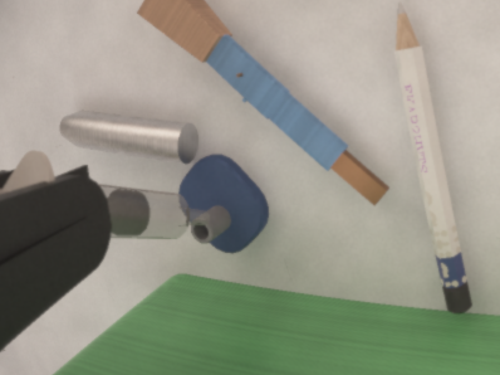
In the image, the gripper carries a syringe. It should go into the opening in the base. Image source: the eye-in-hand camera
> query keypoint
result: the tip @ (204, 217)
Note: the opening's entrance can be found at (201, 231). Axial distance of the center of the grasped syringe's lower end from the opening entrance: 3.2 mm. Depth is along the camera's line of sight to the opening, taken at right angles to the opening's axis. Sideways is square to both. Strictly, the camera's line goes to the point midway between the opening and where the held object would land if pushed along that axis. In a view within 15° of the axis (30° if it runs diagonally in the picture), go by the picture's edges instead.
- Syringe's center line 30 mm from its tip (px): (134, 213)
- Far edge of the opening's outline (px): (195, 235)
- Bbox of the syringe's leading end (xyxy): [199, 210, 209, 224]
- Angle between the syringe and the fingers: 21.9°
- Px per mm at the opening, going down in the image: 3.3
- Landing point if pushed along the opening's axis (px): (209, 214)
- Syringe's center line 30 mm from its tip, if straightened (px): (148, 256)
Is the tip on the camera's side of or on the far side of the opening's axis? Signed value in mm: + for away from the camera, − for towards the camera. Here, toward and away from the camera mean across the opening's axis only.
-7
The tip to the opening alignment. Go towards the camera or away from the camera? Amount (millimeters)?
Away, 7 mm
